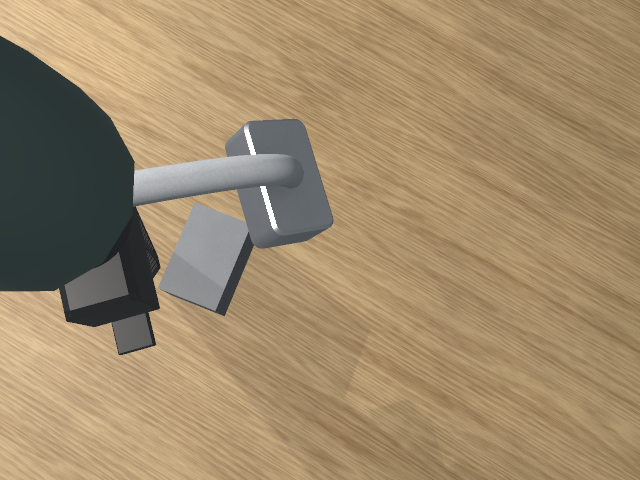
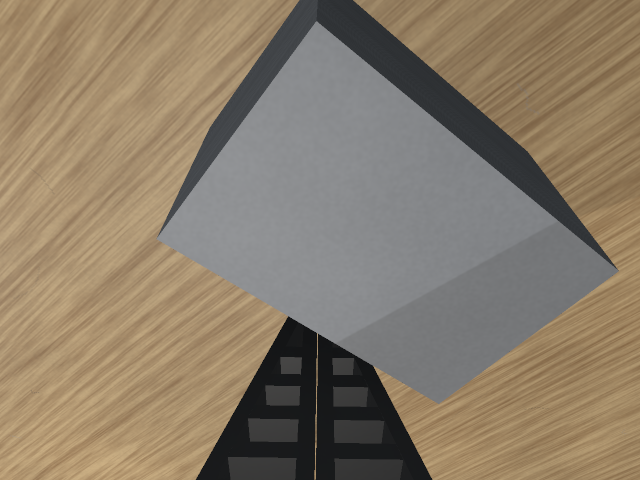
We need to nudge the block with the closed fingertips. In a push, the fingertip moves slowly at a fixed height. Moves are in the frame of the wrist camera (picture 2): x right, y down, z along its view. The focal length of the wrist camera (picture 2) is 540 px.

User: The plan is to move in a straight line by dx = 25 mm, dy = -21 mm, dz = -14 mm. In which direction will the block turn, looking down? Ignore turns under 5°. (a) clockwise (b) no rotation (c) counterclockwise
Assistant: c
